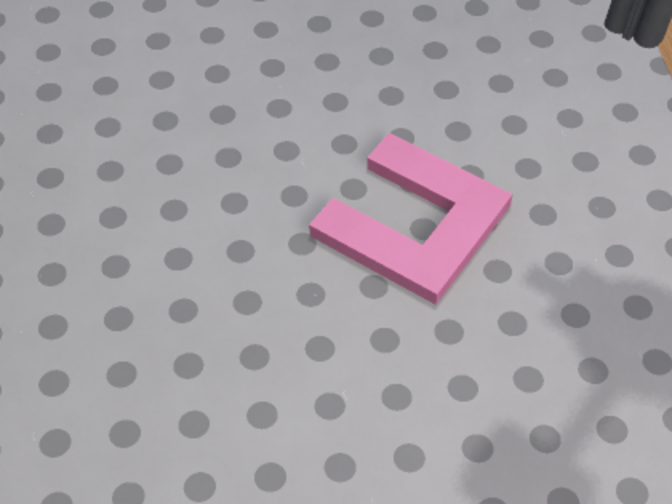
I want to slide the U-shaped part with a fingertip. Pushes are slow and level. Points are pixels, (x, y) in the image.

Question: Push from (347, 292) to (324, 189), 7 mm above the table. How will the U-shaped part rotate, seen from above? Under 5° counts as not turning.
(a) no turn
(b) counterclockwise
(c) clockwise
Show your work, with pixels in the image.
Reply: In the image, it goes mostly up.
The center of mass is at (419, 219).
The push's line passes left of the center of mass.
Pushing up, left of the center of mass, turns it clockwise.
Answer: c
